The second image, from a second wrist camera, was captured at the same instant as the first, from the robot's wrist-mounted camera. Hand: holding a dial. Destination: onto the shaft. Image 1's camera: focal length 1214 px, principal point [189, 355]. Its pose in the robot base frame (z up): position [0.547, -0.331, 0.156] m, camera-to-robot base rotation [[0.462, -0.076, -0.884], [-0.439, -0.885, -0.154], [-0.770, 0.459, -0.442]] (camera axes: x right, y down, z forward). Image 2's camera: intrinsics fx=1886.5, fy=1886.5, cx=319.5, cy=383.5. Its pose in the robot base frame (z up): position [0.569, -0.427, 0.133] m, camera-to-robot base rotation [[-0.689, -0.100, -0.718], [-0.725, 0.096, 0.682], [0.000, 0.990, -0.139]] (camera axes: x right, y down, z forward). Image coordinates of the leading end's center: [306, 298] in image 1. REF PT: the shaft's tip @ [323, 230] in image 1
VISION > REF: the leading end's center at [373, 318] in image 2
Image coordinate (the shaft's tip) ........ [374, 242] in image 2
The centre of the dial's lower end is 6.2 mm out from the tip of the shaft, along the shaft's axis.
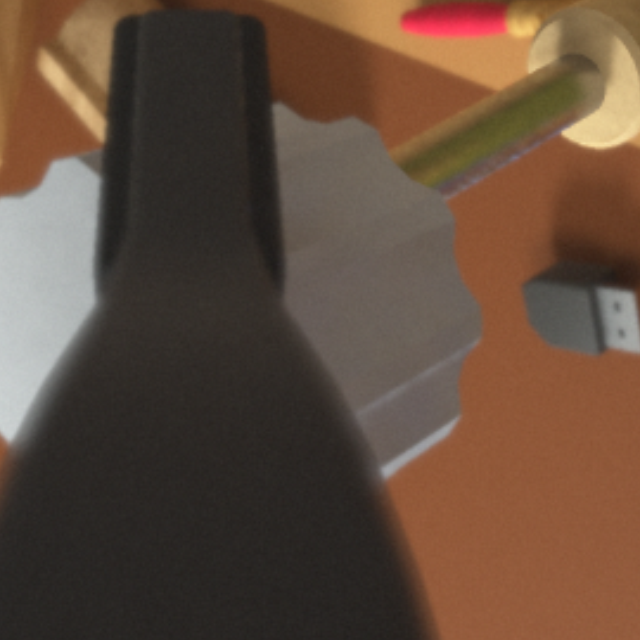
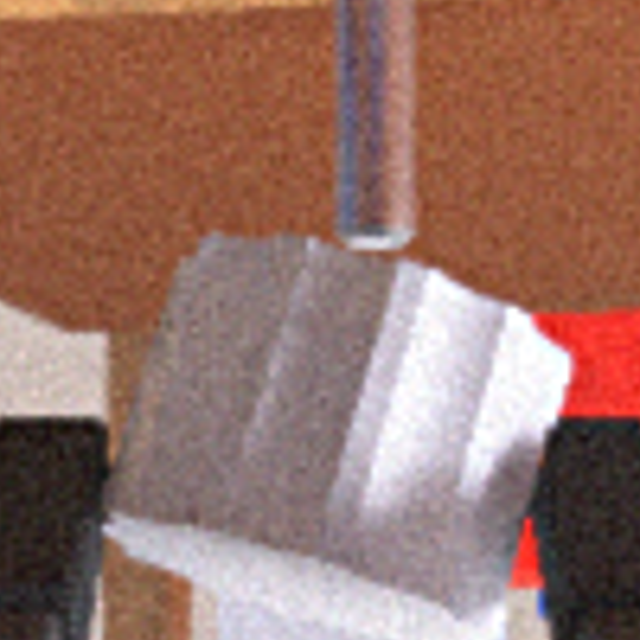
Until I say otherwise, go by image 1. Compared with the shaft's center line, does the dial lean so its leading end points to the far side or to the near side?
far side

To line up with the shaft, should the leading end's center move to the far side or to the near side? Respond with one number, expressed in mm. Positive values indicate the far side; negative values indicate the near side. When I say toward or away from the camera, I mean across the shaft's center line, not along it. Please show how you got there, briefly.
Image 1: leading end at [306, 298], shaft at [323, 230]
Image 2: leading end at [373, 318], shaft at [374, 242]
Let g be the gap along the axis, d the offset away from image 1's camera, and s the offset downward in image 1
s ≈ 3.6 mm
In image 1 it looks 3.3 mm out along the axis: 0.82 g + 0.57 d - 0.01 s = 3.3
In image 2 it looks -0.1 mm across the axis (right is positive): 0.78 d + 0.63 s = -0.1
Solving: g = 6.2 mm, d = -3.0 mm
=> 3.0

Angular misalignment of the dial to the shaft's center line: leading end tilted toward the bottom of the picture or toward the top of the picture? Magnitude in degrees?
down, 5°
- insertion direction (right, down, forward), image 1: [0.77, -0.46, 0.44]
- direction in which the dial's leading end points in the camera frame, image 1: [0.66, -0.30, 0.69]
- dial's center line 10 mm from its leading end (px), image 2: [331, 458]
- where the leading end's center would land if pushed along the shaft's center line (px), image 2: [373, 227]
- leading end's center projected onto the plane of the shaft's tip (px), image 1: [369, 260]

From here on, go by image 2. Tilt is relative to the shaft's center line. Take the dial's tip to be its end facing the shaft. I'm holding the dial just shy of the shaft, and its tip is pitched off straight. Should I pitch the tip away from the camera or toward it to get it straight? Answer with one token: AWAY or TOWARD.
TOWARD

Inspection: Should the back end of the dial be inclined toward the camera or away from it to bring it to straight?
The back end should be inclined 8° away from the camera.
